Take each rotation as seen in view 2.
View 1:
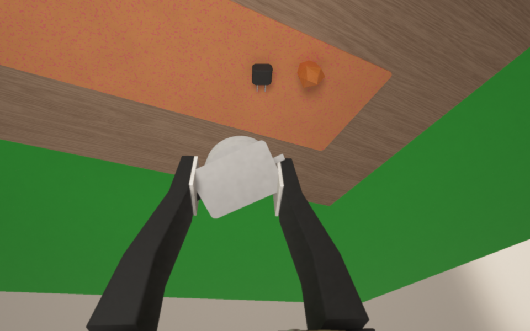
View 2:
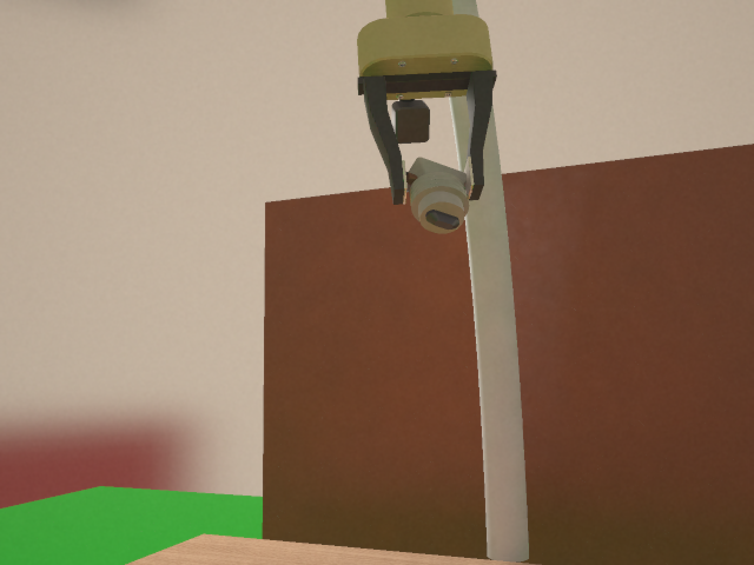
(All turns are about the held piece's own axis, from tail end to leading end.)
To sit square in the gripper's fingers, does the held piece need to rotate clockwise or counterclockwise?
counterclockwise
